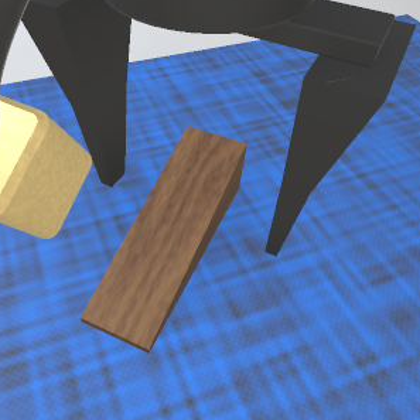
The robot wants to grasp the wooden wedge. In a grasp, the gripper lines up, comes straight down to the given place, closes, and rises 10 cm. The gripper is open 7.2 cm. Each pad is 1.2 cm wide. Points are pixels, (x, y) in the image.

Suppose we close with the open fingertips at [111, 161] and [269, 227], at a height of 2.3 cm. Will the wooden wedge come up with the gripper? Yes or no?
No
